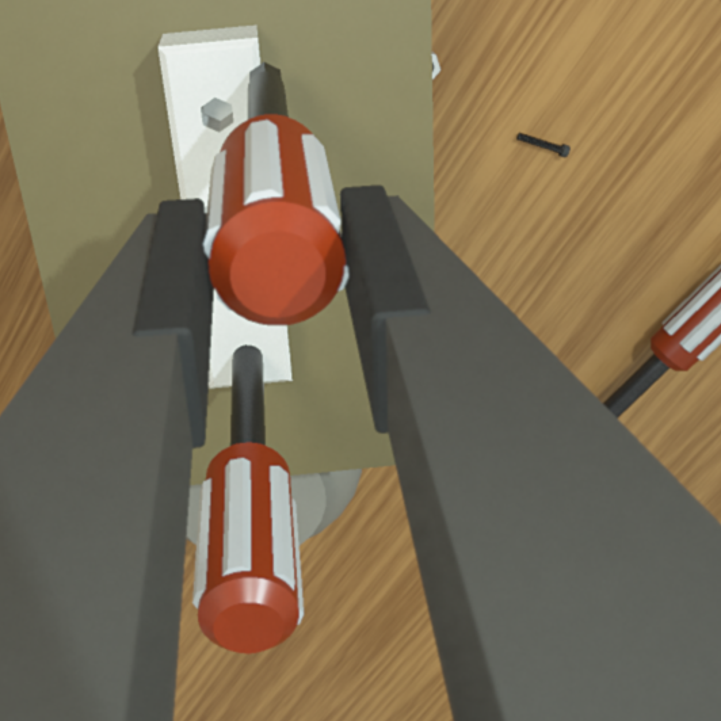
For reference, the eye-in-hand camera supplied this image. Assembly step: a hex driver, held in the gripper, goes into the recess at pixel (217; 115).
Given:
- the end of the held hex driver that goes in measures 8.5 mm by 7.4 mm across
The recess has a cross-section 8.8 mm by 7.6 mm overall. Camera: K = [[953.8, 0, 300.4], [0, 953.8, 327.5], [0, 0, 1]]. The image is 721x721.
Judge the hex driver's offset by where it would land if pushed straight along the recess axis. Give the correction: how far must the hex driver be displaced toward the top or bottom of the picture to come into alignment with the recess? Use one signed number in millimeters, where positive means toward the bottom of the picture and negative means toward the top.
+8.5 mm
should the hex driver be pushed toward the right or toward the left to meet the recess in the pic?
toward the left
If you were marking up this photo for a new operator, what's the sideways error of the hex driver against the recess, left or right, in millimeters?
Right, 11.8 mm
